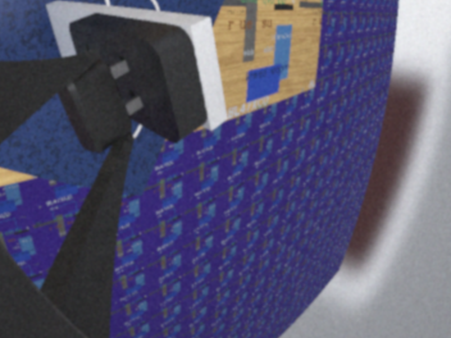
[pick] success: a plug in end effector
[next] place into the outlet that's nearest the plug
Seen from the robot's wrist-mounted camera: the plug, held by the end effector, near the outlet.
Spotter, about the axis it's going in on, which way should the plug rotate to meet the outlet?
Clockwise
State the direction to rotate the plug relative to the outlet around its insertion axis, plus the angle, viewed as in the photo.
clockwise, 12.1°
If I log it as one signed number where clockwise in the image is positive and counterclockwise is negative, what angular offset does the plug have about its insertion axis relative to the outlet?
-12.1°
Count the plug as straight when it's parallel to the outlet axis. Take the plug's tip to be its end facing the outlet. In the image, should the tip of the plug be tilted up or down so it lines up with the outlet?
down
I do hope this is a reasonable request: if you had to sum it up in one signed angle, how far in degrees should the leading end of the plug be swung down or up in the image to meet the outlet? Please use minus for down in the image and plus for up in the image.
-2.6°
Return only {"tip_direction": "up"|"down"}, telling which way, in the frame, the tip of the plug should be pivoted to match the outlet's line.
{"tip_direction": "down"}
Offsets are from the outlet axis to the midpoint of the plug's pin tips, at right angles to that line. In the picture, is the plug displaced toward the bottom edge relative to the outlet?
Yes
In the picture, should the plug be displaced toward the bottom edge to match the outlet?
No
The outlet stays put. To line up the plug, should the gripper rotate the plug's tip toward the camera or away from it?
Rotate the tip 11.9° toward the camera.
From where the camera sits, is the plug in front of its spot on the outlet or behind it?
in front
